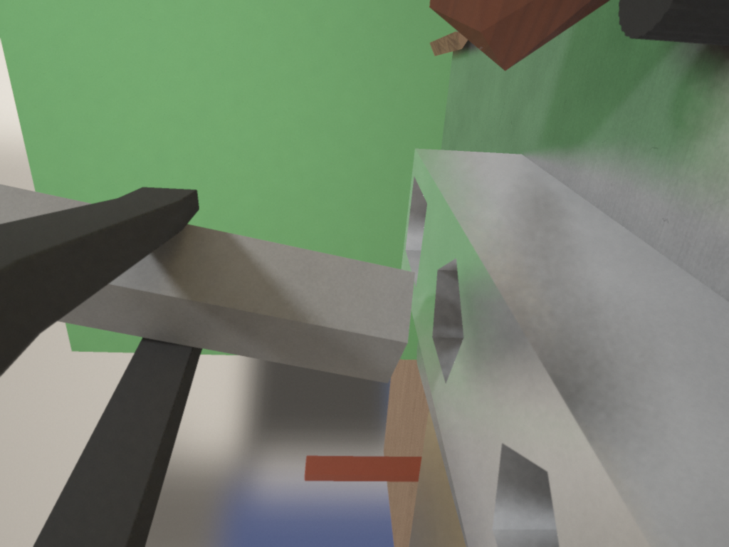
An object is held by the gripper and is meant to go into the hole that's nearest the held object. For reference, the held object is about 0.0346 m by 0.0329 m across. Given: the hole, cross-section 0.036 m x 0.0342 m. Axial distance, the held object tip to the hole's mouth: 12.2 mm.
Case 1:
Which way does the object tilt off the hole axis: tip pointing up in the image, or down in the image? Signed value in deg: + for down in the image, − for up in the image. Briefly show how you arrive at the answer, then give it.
Tip at (398, 323)
50 mm back along its center line: (235, 290)
If it were straight, that would be at (233, 318)
The difference has a component of 27.8 px up in the image
At about 3.37 px/mm, that's 27.8 / 3.37 = 8.2 mm
Its back end leans asin(8.2 / 50) = 9° that way, so its tip points down in the image
Answer: 9

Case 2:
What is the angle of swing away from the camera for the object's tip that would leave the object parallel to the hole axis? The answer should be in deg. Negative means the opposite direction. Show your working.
If it were straight, the object would be seen about 82° from end-on
It's seen about 79° from end-on
Its back end leans 82 - 79 = 3° towards the camera, so its tip points away from the camera
Answer: -3

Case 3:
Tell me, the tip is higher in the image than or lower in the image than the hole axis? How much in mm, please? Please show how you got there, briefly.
Tip at (398, 323), hole at (445, 316)
Gap along the axis ≈ 12.2 mm
Pushed straight in, it lands at (437, 324)
Its miss has a component of 8.0 px down in the image
Scale that way ≈ 3.37 px/mm
Offset = 8.0 / 3.37 = 2.4 mm
Answer: Lower, 2.4 mm

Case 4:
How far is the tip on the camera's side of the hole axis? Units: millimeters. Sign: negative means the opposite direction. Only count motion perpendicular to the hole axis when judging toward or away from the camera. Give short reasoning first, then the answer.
Tip at (398, 323), hole at (445, 316)
Gap along the axis ≈ 12.2 mm
Pushed straight in, it lands at (437, 324)
Its miss has a component of 7.8 px away from the camera
Scale that way ≈ 0.8 px/mm
Offset = 7.8 / 0.8 = 9.8 mm
Answer: -9.8
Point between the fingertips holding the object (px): (179, 260)
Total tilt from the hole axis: 10°
